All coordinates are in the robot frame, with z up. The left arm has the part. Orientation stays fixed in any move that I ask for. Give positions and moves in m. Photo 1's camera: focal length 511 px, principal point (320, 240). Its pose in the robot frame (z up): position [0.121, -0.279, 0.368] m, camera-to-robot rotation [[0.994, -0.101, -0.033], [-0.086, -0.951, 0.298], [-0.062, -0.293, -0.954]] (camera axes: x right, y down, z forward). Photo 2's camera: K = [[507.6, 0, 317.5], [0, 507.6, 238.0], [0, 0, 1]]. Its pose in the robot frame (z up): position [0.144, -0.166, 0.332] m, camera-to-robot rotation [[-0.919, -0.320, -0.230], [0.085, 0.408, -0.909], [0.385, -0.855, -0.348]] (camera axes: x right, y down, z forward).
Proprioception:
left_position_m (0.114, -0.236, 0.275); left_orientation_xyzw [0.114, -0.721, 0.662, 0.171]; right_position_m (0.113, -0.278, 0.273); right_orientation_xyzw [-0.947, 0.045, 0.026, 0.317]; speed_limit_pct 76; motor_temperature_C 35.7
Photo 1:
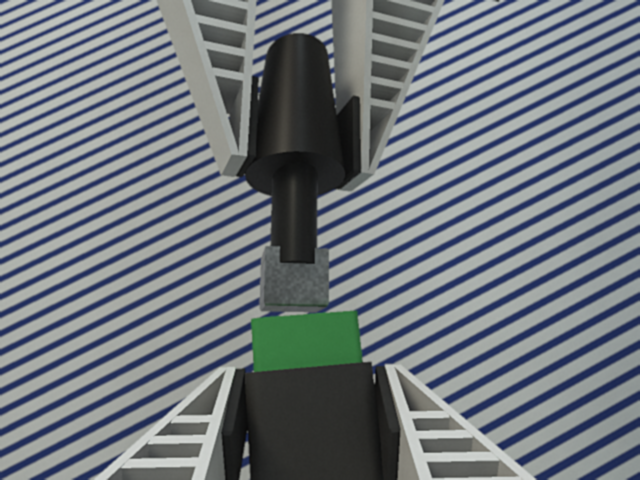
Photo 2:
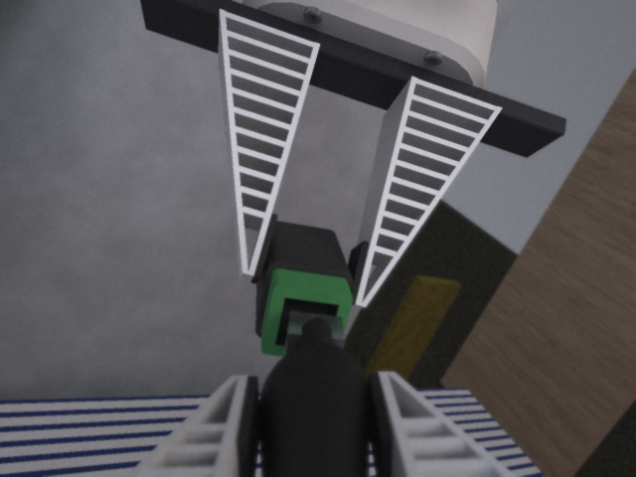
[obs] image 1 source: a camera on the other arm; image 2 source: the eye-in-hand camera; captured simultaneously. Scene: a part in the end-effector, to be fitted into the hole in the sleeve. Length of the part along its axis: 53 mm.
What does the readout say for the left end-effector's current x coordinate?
0.114 m

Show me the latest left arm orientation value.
[0.114, -0.721, 0.662, 0.171]
